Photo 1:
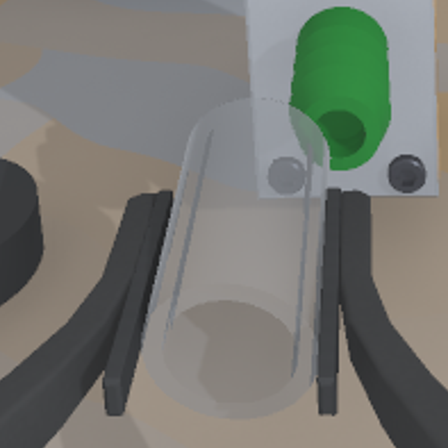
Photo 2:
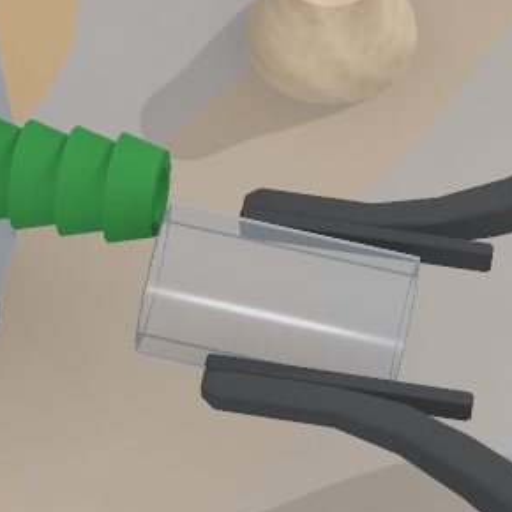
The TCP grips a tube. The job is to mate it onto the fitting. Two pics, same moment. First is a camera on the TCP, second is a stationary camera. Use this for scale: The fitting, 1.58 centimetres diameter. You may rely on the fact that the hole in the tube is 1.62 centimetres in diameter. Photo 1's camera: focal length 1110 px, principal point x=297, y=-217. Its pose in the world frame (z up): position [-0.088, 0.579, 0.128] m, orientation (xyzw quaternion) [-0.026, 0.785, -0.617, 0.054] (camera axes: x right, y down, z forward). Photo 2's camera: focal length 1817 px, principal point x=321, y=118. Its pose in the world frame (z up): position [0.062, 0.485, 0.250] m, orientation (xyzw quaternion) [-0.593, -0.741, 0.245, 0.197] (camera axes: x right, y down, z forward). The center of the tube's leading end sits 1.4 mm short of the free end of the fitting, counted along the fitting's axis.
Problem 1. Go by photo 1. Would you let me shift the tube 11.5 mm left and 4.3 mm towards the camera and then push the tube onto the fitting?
No. That move goes the wrong way. Swing the tube's back end 7 degrees towards the camera, pivoting on its leading end. Move the tube 11.5 mm right and 4.3 mm towards the camera. Then slide it straight on.
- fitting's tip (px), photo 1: x=339, y=133
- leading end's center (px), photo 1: x=258, y=156
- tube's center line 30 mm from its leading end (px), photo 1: x=234, y=319
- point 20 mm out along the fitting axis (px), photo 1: x=336, y=217
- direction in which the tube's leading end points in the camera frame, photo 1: [0.06, -0.35, 0.93]
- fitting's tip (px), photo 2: x=161, y=193
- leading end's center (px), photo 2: x=153, y=277
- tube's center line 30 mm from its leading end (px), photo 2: x=366, y=324
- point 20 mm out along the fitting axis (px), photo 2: x=301, y=213
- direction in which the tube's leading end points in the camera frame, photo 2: [-0.98, -0.22, 0.01]
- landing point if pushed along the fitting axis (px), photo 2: x=143, y=275
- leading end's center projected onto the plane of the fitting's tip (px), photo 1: x=259, y=151

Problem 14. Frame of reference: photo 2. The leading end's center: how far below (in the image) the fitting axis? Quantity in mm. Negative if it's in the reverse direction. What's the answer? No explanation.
11.6
